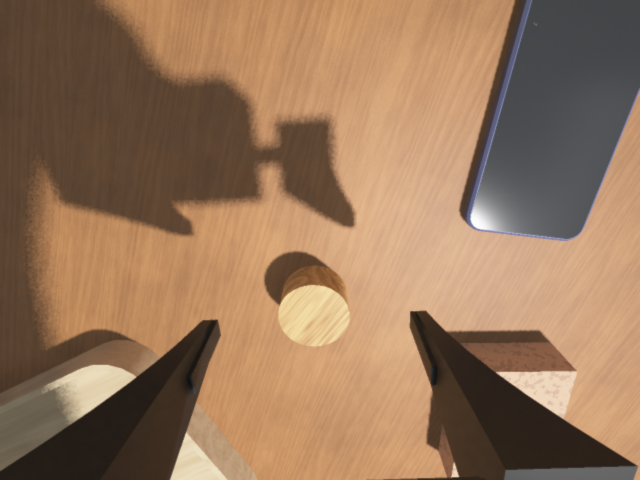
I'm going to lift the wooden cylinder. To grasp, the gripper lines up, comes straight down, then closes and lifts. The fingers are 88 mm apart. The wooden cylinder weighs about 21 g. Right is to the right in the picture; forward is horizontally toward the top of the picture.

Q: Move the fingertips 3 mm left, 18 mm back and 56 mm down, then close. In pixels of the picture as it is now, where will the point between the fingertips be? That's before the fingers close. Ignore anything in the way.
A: [311, 296]

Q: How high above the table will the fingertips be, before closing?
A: 10 mm

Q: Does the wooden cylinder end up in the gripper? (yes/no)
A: yes
